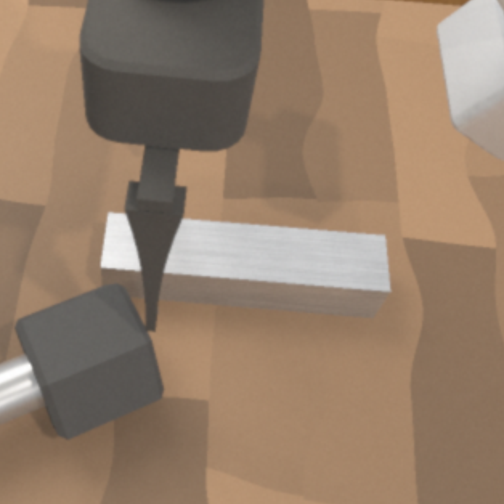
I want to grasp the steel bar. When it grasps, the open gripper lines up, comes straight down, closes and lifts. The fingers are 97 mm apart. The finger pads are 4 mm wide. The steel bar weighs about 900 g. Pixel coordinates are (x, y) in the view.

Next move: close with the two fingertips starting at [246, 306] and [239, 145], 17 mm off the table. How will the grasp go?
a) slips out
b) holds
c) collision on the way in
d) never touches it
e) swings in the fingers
b
